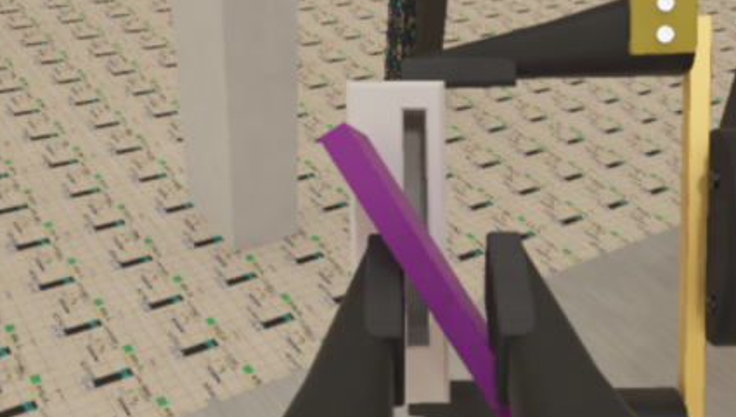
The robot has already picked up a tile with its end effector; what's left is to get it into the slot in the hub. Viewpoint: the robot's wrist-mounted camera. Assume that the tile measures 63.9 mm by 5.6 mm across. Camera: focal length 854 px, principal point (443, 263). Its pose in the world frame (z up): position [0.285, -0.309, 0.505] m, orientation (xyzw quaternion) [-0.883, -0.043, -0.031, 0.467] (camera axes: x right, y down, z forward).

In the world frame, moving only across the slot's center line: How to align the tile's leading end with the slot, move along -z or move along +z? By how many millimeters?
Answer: 2.5 mm +z

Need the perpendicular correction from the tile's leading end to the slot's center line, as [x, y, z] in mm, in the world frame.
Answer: [-1.9, 1.2, 2.5]

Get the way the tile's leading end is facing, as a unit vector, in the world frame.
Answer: [-0.03, 0.88, -0.47]

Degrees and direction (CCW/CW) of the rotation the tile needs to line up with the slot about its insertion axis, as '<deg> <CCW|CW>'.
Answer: 31 CW

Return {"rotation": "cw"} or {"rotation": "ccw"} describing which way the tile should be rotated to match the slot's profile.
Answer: {"rotation": "cw"}

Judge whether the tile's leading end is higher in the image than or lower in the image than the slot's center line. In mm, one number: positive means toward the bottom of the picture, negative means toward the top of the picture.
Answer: +2.9

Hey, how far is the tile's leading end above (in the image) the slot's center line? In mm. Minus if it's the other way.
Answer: -2.9

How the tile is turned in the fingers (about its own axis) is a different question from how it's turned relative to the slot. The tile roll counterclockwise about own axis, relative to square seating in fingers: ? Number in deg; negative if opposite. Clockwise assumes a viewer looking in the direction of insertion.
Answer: +31

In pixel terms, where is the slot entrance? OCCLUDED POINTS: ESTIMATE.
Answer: (416, 230)

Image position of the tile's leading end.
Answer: (422, 241)

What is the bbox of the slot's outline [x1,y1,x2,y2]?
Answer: [402, 109, 430, 347]

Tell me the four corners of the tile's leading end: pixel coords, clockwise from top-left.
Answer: (349, 146), (367, 135), (493, 333), (476, 343)

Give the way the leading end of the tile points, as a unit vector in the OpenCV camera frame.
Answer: [-0.03, -0.12, 0.99]

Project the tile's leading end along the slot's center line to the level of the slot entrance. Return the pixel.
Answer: (422, 240)

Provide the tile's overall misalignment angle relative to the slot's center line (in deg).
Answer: 1
